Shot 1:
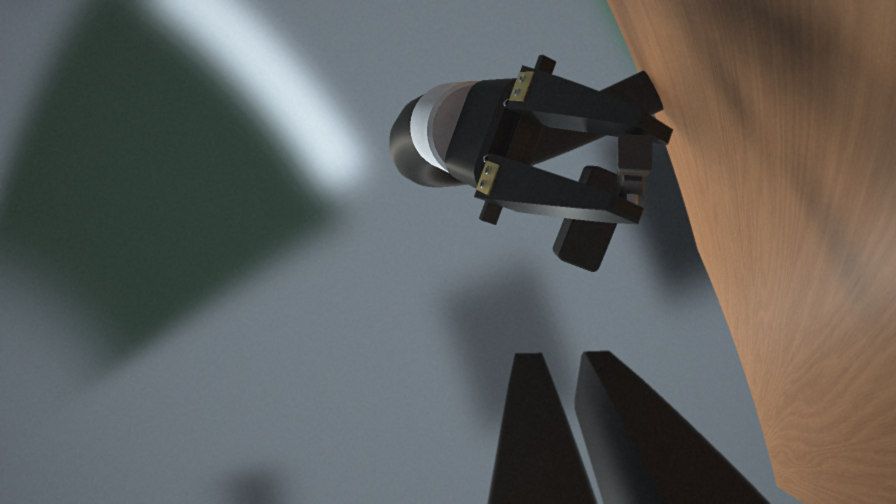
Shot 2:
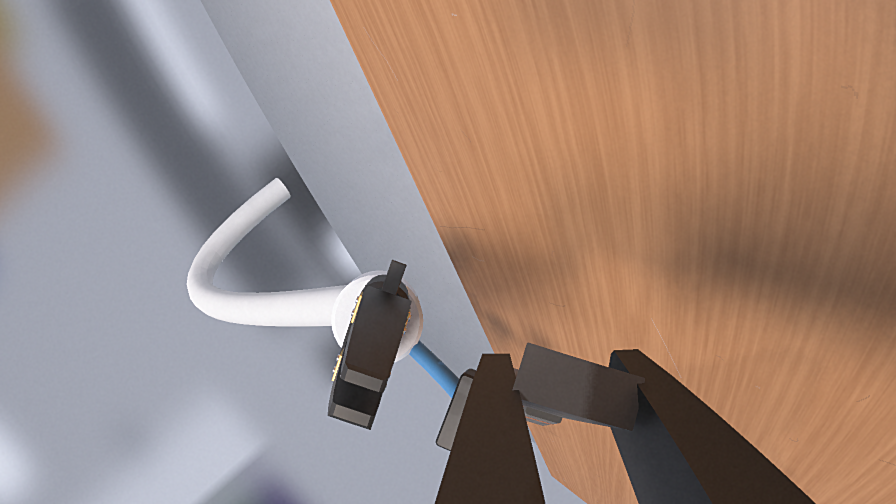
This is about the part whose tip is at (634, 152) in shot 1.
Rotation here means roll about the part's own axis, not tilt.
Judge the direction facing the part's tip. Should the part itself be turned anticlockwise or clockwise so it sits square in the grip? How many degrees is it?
19 deg clockwise
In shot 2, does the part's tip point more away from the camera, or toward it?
Away
